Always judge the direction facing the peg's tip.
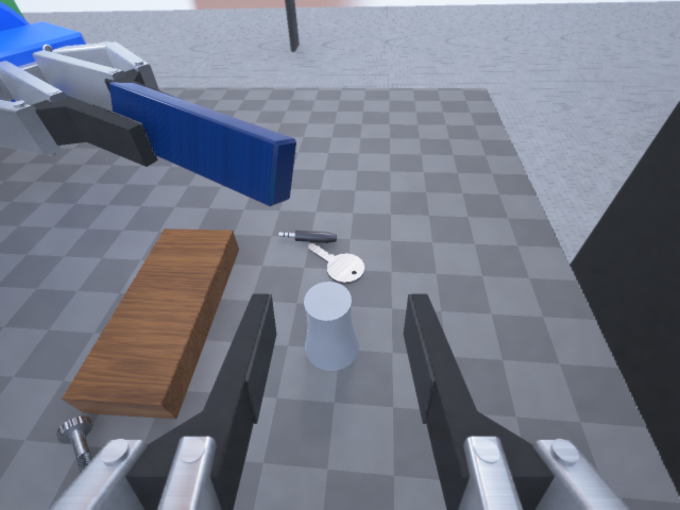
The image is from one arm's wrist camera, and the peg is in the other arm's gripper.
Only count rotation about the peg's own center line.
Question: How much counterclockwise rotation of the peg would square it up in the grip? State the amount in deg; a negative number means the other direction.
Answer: 19
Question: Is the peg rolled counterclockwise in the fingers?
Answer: no
